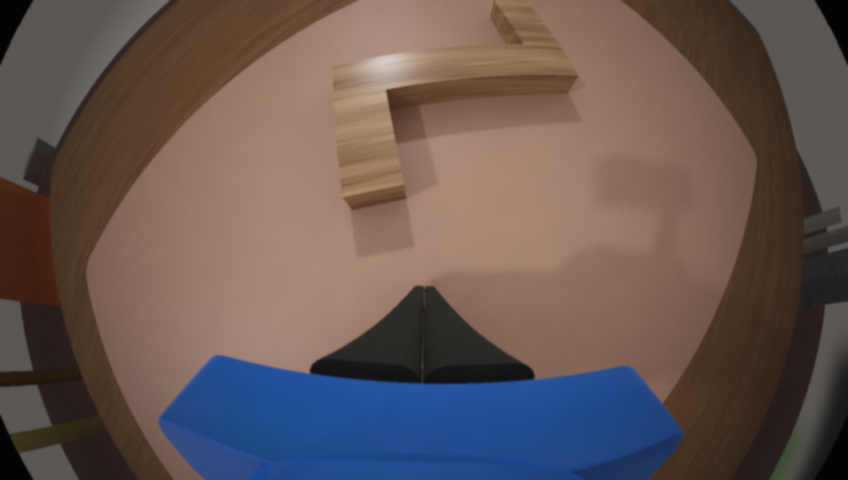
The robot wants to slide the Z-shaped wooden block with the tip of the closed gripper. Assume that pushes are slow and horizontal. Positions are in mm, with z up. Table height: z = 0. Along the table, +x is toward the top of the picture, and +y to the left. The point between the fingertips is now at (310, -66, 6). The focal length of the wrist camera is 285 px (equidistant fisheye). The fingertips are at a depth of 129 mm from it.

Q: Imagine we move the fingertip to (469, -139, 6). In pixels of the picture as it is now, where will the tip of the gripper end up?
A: (528, 55)

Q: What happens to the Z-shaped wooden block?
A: It slides, and turns counterclockwise by about 20° (seen from above).
